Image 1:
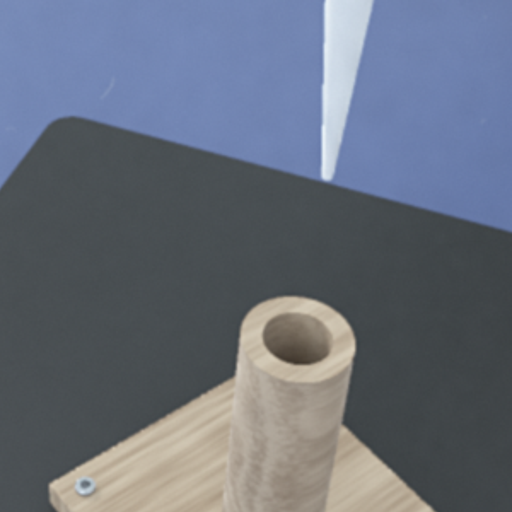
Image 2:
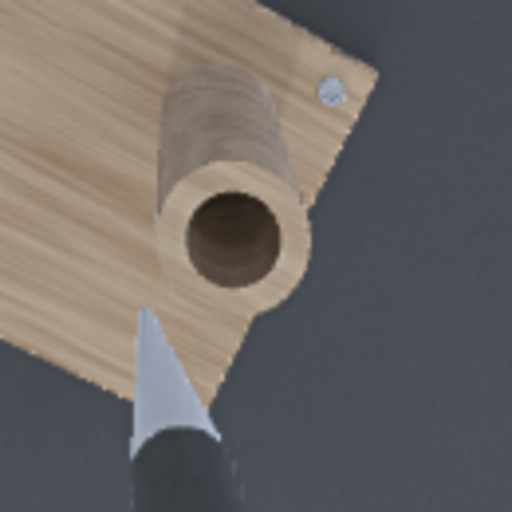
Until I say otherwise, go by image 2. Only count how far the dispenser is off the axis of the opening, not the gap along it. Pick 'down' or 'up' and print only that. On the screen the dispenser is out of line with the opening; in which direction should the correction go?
up
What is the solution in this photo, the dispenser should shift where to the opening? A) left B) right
B
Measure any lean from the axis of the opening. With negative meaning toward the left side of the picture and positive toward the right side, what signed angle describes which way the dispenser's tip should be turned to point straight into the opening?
+4°
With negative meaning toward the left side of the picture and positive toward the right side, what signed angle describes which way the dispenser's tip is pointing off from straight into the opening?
-4°
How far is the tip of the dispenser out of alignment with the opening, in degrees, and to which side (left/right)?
4 degrees, left
